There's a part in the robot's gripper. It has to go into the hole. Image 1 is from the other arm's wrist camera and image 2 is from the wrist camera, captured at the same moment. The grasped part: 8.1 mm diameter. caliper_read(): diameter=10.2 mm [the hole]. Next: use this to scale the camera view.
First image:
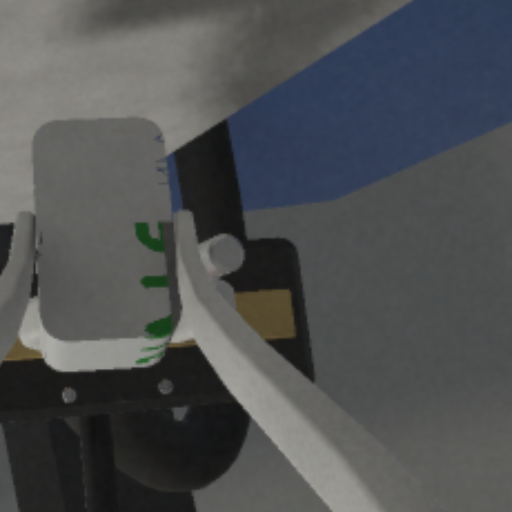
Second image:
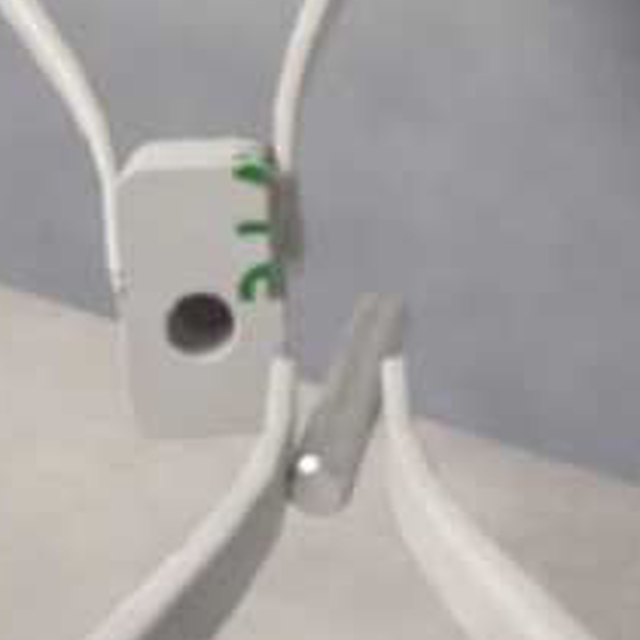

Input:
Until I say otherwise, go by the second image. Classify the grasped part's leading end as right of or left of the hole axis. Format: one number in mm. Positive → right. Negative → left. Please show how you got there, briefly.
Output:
Tip at (384, 312), hole at (201, 326)
Gap along the axis ≈ 2.0 mm
Pushed straight in, it lands at (383, 308)
Its miss has a component of 182.8 px right
Scale that way ≈ 6.66 px/mm
Offset = 182.8 / 6.66 = 27.4 mm
Final answer: 27.4

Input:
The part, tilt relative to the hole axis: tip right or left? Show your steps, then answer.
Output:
Tip at (384, 312)
30 mm back along its center line: (345, 414)
If it were straight, that would be at (401, 378)
The difference has a component of 55.4 px left
At about 7.78 px/mm, that's 55.4 / 7.78 = 7.1 mm
Its back end leans asin(7.1 / 30) = 14° that way, so its tip points right
Final answer: right

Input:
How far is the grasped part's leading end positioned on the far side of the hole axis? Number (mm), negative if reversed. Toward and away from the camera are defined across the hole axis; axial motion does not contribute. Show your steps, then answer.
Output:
The second image: tip at (384, 312), hole at (201, 326)
The first image: tip at (228, 252), hole at (95, 249)
Let g be the gap along the axis, d the offset away from the second image's camera, and s the offset to the right in the second image
s ≈ 27.5 mm
In the second image it looks -7.4 mm out along the axis: 0.3 g + 0.93 d - 0.22 s = -7.4
In the first image it looks -2.9 mm out along the axis: 0.34 g - 0.92 d - 0.2 s = -2.9
Solving: g = 2.0 mm, d = -2.1 mm
Final answer: -2.1

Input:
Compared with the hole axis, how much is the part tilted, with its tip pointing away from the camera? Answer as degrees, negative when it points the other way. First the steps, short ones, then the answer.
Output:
Tip at (384, 312)
30 mm back along its center line: (345, 414)
If it were straight, that would be at (401, 378)
The difference has a component of 37.3 px farther from the camera
At about 7.36 px/mm, that's 37.3 / 7.36 = 5.1 mm
Its back end leans asin(5.1 / 30) = 10° that way, so its tip points closer to the camera
Final answer: -10
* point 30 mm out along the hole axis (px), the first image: (89, 292)
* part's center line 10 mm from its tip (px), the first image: (208, 260)
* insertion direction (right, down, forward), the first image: [0.07, -0.42, -0.90]
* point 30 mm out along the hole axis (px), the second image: (186, 395)
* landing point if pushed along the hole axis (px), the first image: (229, 249)

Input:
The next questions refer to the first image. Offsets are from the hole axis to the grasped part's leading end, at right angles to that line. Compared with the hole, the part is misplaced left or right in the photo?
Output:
Right
